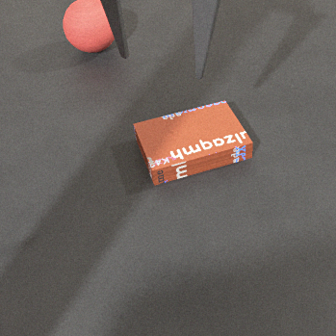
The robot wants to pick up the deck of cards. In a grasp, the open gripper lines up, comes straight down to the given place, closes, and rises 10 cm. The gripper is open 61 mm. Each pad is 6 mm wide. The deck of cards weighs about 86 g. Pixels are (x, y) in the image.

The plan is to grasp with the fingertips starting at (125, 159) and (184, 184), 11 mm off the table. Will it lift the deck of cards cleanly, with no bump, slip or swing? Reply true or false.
false
